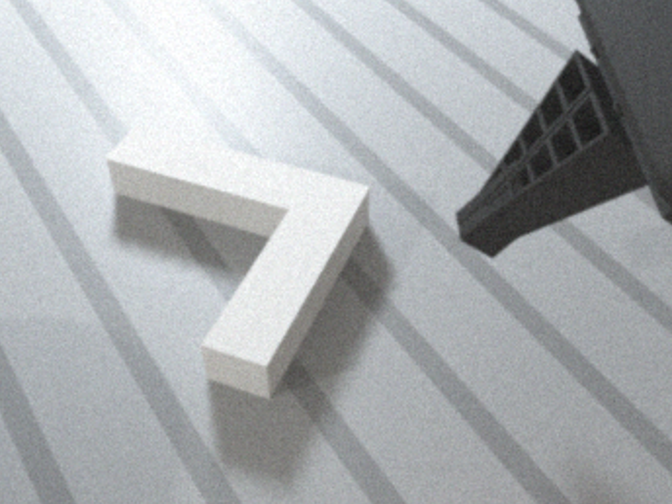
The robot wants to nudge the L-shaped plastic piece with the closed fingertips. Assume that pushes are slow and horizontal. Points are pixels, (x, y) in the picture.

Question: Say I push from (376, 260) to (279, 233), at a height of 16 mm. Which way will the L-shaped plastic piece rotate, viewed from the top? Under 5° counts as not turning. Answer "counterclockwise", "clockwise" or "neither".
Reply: neither
